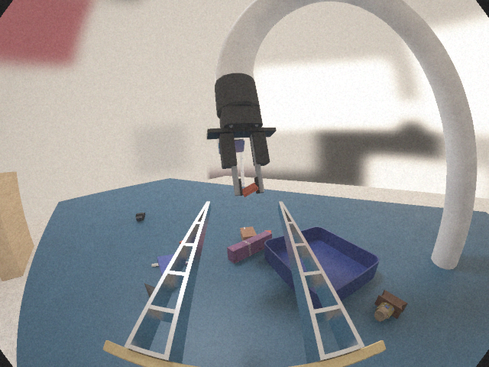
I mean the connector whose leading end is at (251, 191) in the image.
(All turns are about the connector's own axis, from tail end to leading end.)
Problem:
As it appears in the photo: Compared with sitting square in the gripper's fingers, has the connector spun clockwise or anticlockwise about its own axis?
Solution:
Anticlockwise

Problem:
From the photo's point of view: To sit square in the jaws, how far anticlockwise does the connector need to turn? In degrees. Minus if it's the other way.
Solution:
-25

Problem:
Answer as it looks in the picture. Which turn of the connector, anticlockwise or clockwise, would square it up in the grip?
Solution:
Clockwise

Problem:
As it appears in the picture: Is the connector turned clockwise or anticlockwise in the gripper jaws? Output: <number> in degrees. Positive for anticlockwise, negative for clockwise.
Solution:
25
